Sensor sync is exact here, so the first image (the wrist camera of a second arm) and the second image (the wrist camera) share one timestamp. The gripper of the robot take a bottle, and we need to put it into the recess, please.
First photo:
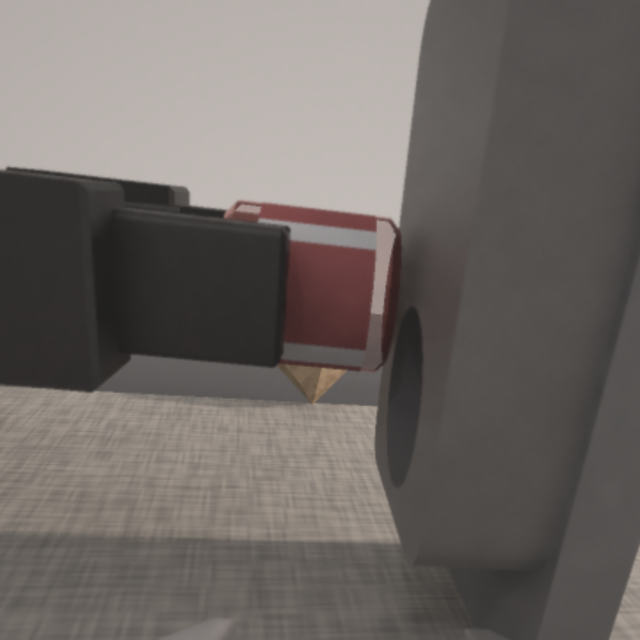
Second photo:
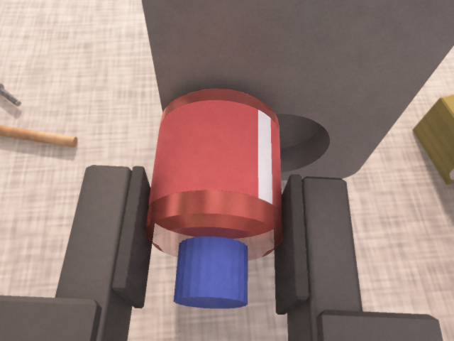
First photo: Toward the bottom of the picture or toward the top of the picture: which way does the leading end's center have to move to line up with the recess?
Down
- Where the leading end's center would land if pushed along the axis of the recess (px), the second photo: (220, 114)
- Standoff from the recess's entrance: 2 mm
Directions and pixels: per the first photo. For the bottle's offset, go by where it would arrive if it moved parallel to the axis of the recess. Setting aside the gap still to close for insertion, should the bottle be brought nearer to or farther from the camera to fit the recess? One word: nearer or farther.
nearer
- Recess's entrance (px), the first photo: (402, 399)
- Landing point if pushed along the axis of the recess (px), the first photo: (401, 299)
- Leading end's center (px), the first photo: (390, 298)
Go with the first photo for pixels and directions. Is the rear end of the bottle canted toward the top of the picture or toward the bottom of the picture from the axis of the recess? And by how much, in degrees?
Up, 0.8°
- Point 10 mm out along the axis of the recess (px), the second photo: (273, 176)
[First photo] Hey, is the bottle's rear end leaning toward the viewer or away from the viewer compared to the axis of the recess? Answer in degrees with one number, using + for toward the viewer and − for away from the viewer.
-2.3
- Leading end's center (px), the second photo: (220, 121)
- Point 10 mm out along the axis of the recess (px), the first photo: (352, 395)
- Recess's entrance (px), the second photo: (271, 147)
